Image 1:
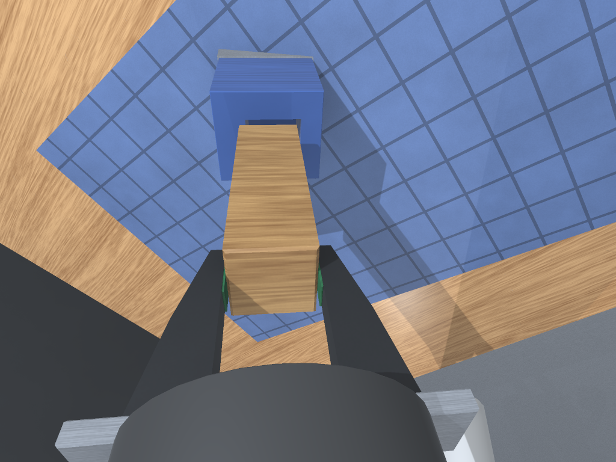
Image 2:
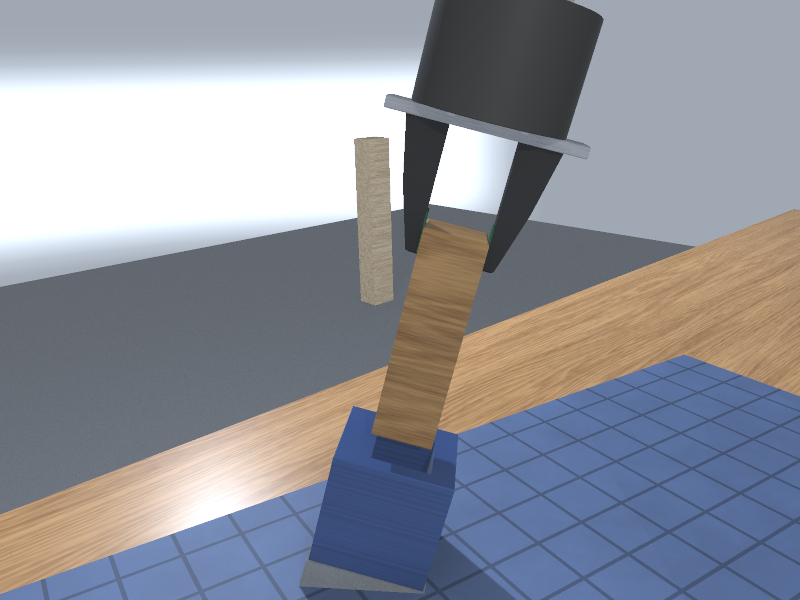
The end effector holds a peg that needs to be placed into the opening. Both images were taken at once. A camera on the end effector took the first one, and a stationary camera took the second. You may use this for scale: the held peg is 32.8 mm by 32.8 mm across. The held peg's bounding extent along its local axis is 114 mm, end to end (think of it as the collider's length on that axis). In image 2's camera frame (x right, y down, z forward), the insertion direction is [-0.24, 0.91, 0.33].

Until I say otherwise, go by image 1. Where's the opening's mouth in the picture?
(273, 145)
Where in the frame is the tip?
(269, 150)
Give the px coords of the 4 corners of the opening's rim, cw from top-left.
(245, 119), (301, 119), (300, 167), (248, 169)
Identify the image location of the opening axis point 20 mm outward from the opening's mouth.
(274, 160)
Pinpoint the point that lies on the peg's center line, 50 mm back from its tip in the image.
(270, 193)
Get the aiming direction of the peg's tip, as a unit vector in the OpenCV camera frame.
[-0.09, -0.59, 0.80]
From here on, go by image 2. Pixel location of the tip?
(403, 429)
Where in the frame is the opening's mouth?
(404, 449)
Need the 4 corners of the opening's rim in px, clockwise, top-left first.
(379, 427), (435, 442), (431, 474), (370, 457)
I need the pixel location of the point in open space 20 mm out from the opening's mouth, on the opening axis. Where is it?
(413, 418)
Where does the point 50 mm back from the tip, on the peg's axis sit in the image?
(426, 346)
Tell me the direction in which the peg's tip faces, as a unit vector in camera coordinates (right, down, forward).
[-0.23, 0.93, 0.28]
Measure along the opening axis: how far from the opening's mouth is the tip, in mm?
11 mm
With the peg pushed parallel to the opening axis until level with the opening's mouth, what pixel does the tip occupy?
(398, 446)
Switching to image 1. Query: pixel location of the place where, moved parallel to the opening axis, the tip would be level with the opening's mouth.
(268, 142)
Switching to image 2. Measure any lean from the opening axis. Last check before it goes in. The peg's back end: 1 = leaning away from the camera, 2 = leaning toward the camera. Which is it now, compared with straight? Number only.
1
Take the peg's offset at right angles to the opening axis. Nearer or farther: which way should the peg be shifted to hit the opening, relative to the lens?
Nearer
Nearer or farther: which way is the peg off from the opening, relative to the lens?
Farther
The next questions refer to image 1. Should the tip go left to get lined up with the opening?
No
